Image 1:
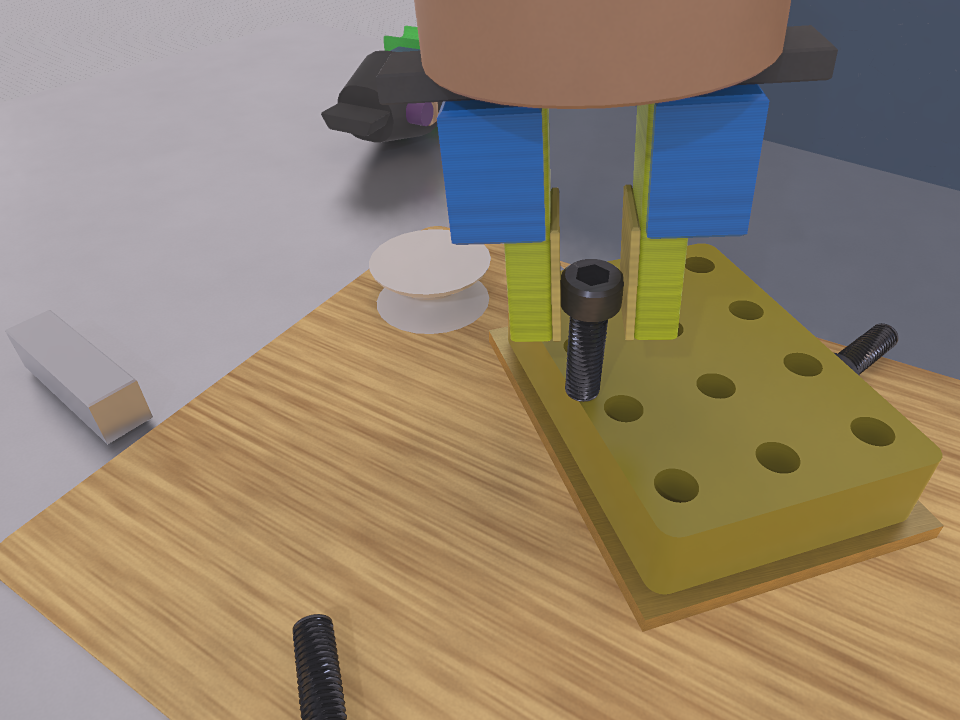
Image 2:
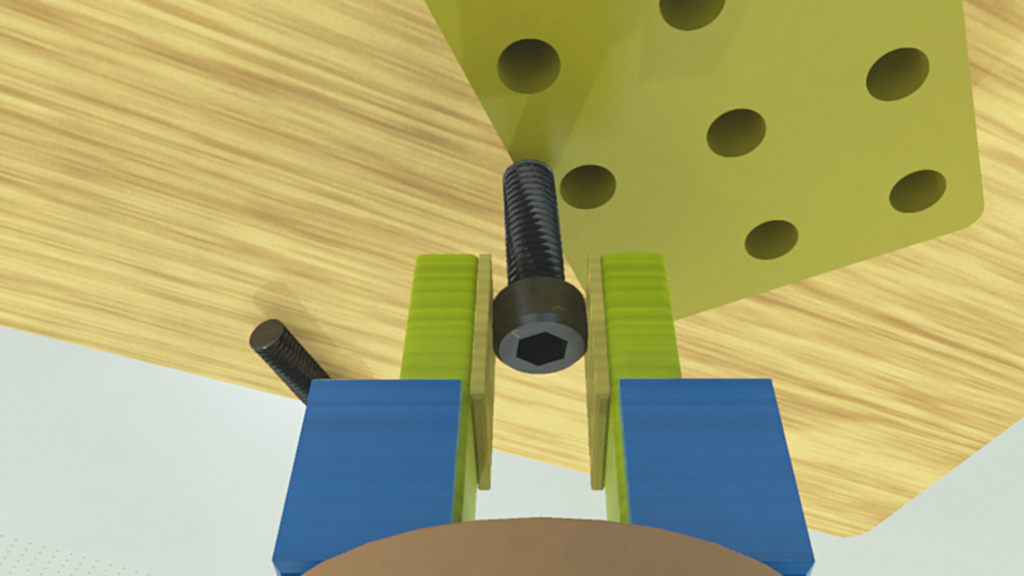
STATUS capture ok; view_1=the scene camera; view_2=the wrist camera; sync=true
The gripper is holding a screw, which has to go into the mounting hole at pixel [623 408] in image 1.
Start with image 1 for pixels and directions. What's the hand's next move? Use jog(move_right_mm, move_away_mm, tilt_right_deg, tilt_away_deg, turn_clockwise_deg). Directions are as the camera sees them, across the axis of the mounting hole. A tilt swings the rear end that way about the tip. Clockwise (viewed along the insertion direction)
jog(12.0, -3.1, 0, 4, 0)
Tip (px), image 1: (582, 390)
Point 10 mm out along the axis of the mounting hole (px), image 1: (627, 381)
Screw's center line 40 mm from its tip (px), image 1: (592, 276)
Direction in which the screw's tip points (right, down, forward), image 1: [0.04, 0.73, 0.69]
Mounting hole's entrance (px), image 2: (588, 187)
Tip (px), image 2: (528, 177)
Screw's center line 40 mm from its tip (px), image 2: (541, 347)
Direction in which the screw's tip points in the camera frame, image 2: [-0.04, -0.75, 0.66]
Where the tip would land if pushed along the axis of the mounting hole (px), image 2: (527, 170)
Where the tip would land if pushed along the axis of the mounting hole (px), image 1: (581, 395)

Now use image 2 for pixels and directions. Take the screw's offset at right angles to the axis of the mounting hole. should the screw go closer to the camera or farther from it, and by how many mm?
farther from the camera, 5.8 mm

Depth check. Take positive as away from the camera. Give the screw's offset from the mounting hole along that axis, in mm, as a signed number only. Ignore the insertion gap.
-5.8

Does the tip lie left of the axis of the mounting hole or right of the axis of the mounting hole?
Left

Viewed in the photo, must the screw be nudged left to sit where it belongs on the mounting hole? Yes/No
No
